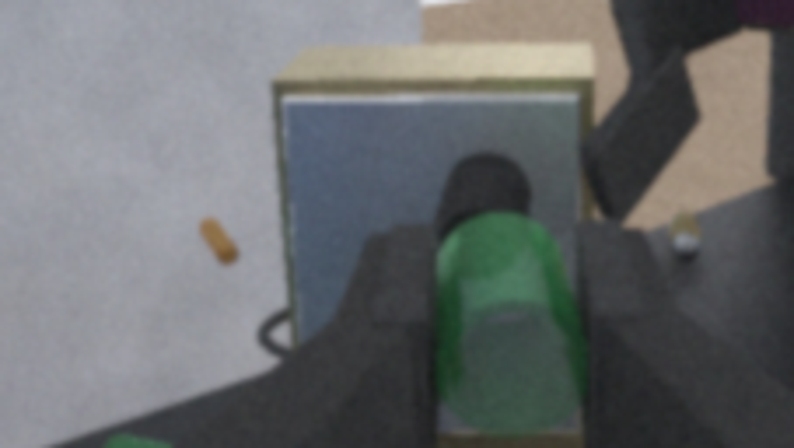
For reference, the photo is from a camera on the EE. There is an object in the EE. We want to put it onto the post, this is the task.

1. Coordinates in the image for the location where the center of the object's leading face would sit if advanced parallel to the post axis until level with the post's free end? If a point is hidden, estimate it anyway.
x=504, y=245
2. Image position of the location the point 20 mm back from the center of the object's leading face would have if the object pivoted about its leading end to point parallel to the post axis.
x=492, y=326
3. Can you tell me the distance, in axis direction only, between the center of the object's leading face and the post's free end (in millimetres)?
12.5
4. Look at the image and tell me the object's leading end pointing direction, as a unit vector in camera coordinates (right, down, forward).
[-0.04, -0.26, 0.97]
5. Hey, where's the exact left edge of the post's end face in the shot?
x=439, y=238
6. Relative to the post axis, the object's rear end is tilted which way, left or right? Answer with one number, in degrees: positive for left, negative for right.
-6.0
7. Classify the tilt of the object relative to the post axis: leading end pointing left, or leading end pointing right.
left
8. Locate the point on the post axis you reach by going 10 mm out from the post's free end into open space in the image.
x=472, y=267
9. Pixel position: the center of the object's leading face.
x=500, y=273
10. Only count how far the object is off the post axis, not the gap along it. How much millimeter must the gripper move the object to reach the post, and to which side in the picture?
4.4 mm to the left
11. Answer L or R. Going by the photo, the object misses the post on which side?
R
